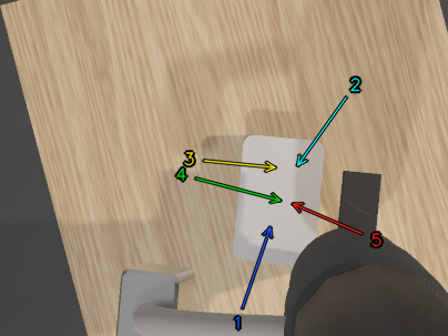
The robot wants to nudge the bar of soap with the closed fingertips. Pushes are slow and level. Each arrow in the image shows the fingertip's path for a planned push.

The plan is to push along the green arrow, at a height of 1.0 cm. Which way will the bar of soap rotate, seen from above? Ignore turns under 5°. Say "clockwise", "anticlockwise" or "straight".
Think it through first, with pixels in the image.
The push goes from (195, 178) to (279, 200).
In the image, it goes mostly right.
The center of mass is at (279, 199).
The push's line passes through the center of mass.
Pushing right, through the center of mass, slides it with almost no turn.
Answer: straight
